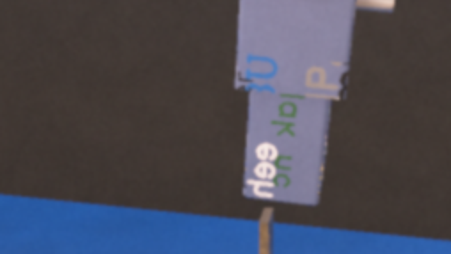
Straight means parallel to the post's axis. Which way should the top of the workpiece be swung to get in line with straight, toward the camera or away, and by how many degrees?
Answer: Away from the camera, 7°
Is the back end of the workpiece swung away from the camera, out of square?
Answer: No
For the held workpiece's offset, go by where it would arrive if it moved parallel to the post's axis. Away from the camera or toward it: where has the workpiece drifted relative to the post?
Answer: Away from it
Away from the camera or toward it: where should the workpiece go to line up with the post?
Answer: Toward it
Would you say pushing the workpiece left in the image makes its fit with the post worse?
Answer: No
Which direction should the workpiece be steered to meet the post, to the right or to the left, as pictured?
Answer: It should be steered to the left.
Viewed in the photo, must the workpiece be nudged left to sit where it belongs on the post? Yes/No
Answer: Yes
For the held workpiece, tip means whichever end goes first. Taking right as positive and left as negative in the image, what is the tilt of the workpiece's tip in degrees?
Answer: -4°
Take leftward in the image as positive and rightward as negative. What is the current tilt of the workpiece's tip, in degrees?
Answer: 4°
